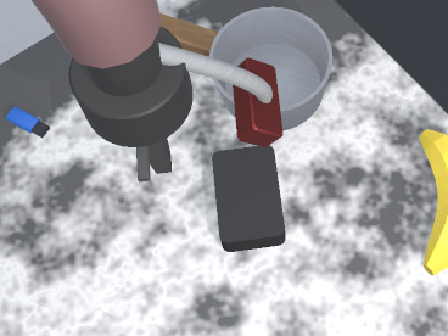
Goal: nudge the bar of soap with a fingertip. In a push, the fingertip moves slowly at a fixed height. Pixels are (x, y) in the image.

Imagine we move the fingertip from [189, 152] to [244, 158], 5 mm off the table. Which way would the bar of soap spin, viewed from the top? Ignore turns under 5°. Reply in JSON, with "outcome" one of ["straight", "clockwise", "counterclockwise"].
{"outcome": "clockwise"}
